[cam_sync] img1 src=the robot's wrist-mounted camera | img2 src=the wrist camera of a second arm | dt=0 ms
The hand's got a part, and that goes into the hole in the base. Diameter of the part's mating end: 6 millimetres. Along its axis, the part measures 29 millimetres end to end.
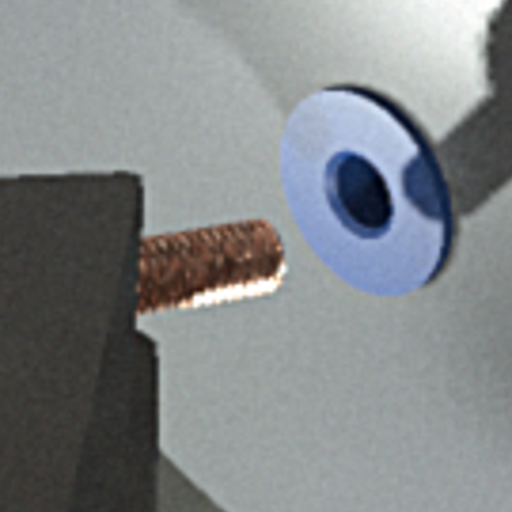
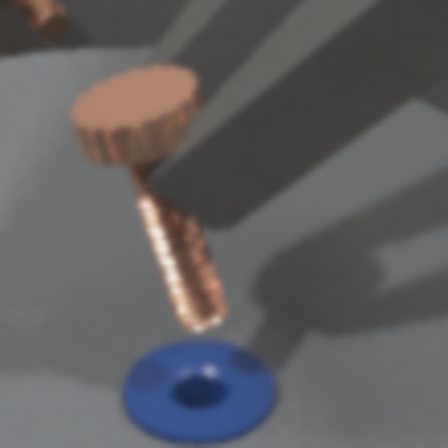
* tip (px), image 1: (265, 254)
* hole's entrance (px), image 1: (358, 195)
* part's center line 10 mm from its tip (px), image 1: (155, 273)
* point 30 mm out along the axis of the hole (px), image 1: (77, 342)
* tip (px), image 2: (202, 316)
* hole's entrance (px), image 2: (199, 387)
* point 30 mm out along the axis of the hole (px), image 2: (194, 182)
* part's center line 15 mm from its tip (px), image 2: (168, 207)
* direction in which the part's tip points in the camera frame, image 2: [0.21, 0.83, 0.52]
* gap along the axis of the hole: 11.3 mm
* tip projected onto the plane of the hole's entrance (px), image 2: (204, 389)
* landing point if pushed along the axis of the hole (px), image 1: (362, 203)
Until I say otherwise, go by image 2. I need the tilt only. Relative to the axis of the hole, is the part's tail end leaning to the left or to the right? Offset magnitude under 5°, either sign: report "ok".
left
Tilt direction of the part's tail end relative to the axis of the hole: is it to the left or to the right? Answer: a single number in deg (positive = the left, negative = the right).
14.0
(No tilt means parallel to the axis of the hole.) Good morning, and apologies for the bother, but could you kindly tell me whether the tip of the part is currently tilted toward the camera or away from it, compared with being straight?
Toward
